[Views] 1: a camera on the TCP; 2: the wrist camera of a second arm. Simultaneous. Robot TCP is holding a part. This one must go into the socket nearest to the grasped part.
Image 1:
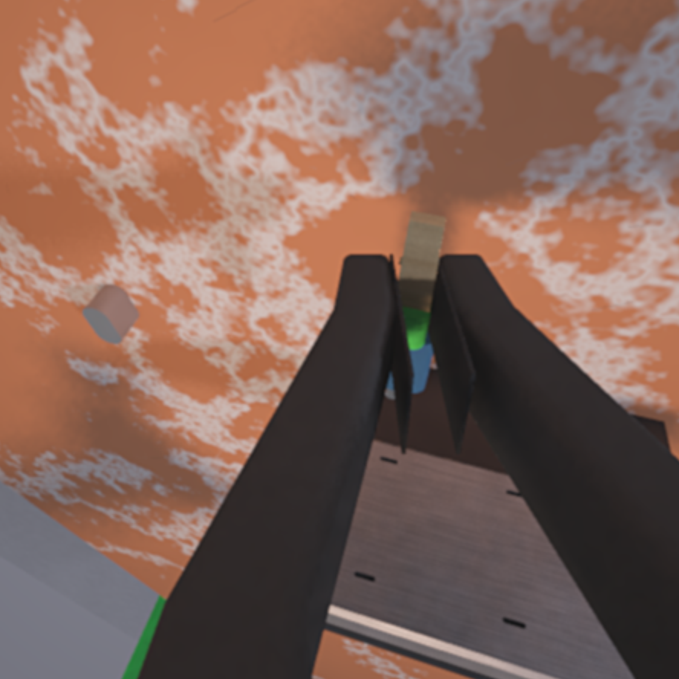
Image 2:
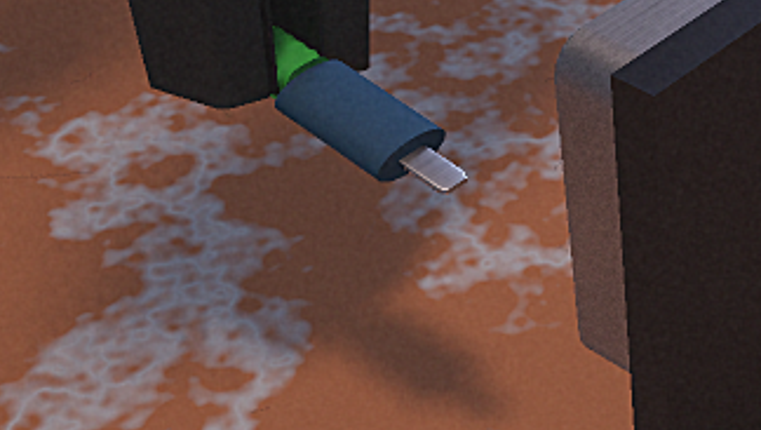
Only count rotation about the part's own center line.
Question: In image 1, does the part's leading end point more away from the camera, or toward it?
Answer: away
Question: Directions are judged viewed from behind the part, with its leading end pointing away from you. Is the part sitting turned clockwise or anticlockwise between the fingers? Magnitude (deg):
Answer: clockwise, 16°
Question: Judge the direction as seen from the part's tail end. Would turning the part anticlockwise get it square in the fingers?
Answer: yes
